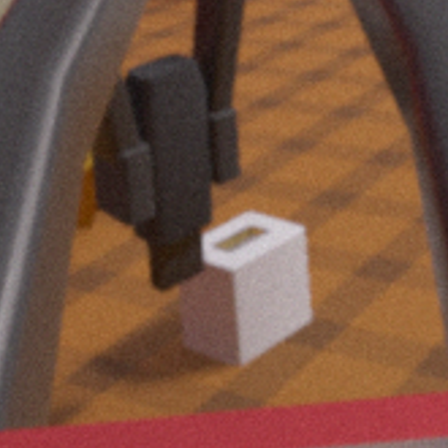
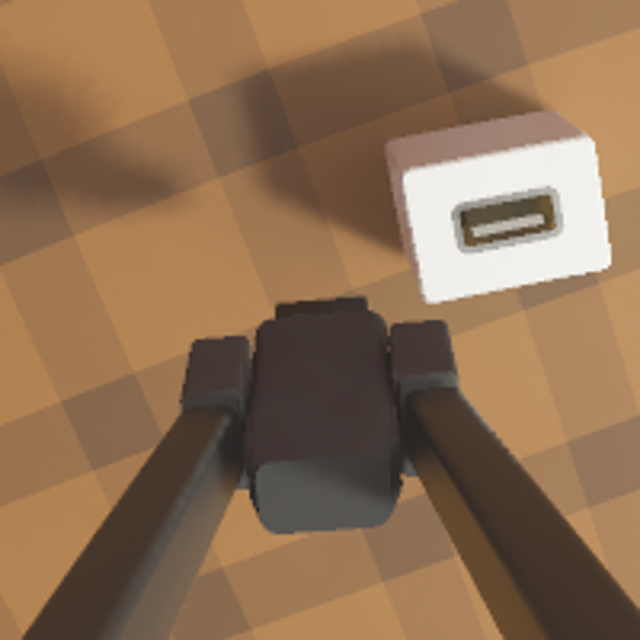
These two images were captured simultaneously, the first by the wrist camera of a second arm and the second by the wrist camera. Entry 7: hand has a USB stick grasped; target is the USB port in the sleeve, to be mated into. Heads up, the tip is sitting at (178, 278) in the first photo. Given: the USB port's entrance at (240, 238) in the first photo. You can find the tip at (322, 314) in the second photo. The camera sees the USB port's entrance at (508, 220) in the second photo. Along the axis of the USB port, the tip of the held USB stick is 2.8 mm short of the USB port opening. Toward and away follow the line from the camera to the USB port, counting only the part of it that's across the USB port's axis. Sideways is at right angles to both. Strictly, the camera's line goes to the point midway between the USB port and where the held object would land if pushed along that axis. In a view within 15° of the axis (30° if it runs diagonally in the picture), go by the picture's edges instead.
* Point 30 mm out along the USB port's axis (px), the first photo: (230, 116)
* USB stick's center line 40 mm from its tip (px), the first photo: (164, 107)
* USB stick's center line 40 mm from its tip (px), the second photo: (323, 453)
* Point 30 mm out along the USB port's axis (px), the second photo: (551, 279)
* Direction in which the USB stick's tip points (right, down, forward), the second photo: [-0.06, -0.49, 0.87]
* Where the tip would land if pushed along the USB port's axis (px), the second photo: (321, 308)
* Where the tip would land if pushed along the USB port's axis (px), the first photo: (179, 290)

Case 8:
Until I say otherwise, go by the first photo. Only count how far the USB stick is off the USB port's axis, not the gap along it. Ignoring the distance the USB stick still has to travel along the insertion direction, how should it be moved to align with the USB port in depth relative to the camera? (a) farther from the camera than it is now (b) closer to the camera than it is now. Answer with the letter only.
a

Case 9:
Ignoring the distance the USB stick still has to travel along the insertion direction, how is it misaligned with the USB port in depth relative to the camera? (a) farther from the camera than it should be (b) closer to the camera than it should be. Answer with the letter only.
b

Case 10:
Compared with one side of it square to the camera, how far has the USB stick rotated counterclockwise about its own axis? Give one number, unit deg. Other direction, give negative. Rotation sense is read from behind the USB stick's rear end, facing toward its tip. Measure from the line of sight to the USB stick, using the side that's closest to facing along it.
35

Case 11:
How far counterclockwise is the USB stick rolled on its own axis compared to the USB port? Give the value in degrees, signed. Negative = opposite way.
-7

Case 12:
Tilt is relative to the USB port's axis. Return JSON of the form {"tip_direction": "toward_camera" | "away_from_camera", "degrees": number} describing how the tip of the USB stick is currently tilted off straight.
{"tip_direction": "away_from_camera", "degrees": 6}

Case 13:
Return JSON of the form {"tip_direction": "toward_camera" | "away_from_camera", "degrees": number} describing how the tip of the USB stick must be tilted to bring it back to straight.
{"tip_direction": "toward_camera", "degrees": 6}

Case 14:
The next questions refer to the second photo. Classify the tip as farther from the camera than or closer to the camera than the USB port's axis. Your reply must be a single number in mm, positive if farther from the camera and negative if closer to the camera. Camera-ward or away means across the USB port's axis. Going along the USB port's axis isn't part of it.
1.4
